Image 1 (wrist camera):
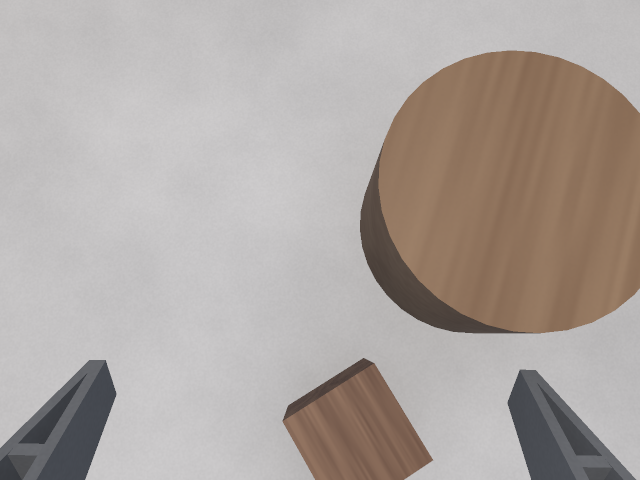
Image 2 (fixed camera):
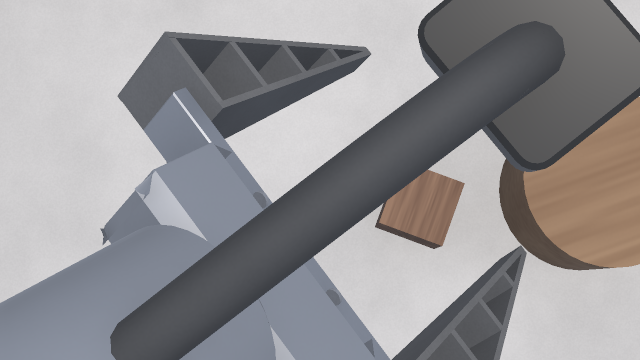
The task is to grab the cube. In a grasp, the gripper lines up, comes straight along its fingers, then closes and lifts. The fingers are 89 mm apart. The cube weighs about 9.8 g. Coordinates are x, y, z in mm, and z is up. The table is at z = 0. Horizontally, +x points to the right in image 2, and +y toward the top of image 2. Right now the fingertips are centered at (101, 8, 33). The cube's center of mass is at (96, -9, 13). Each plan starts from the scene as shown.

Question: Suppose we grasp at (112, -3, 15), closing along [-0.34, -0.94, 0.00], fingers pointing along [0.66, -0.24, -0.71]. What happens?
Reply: It's held firmly, and lifts cleanly.

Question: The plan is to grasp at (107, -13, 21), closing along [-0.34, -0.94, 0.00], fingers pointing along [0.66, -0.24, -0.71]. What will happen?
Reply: It's held firmly, and lifts cleanly.

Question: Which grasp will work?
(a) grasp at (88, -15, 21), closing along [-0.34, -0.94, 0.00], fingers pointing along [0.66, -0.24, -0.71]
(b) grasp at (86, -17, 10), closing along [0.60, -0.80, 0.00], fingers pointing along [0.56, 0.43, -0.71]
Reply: (a)

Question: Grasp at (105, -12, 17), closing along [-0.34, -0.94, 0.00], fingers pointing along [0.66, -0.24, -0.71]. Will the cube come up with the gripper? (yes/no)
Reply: yes

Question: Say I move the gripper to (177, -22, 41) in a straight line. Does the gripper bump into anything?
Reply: Yes.

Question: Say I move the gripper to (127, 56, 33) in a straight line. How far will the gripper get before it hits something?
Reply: About 9 mm
